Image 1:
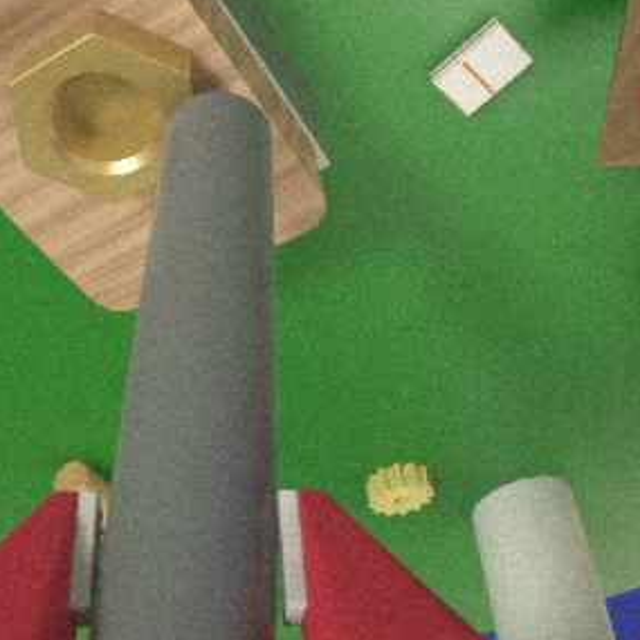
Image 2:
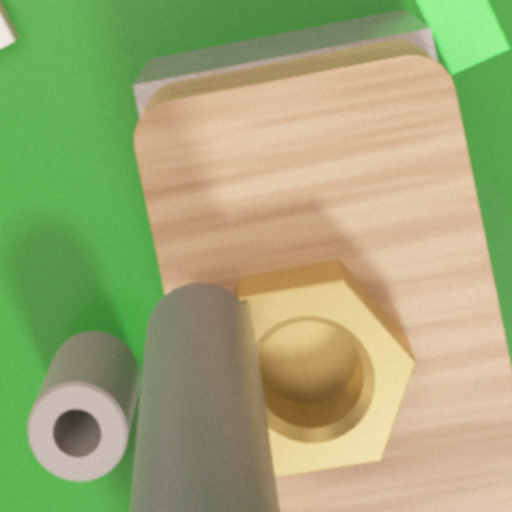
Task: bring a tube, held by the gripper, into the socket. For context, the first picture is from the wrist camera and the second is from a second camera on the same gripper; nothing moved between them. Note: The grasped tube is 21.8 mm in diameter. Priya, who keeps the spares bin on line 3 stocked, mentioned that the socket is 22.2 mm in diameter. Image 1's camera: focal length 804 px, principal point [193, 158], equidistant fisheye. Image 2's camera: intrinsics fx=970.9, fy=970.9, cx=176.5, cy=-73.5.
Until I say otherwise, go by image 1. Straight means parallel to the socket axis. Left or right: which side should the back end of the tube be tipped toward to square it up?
Right
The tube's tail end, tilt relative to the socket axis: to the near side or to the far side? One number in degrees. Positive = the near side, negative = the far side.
0
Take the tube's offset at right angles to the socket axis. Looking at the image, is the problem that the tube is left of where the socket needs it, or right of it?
It's right of it.
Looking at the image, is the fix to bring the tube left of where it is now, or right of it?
The fix is to bring it left.
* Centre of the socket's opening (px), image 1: [103, 125]
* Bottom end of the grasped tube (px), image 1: [218, 136]
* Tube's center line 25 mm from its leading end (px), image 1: [213, 215]
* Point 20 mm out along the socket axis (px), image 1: [93, 184]
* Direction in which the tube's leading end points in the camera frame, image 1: [0.06, -0.59, 0.80]
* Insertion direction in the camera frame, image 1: [0.00, -0.59, 0.81]
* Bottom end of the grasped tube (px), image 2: [200, 335]
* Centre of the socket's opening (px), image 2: [309, 379]
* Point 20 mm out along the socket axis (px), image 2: [317, 434]
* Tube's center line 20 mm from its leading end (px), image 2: [201, 387]
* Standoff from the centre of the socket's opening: 0.0025 m
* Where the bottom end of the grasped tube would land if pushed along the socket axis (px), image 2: [201, 330]
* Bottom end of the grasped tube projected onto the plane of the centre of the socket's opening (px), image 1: [218, 129]
